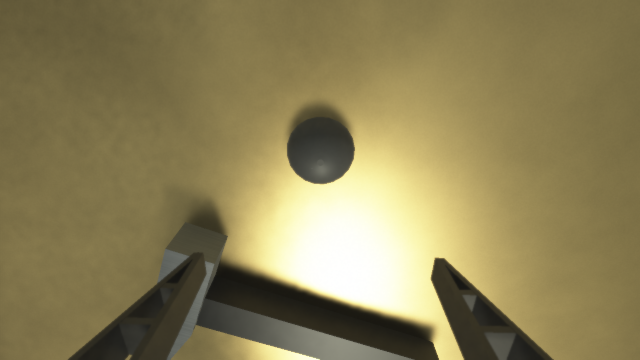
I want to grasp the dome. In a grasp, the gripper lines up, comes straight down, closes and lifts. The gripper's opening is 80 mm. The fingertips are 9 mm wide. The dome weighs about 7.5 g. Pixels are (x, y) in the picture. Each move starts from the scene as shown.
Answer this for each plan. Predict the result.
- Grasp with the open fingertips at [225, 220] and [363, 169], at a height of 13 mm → A finger catches its edge, and pushes it aside.
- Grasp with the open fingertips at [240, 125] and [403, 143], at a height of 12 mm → It slips out of the fingers as they lift.
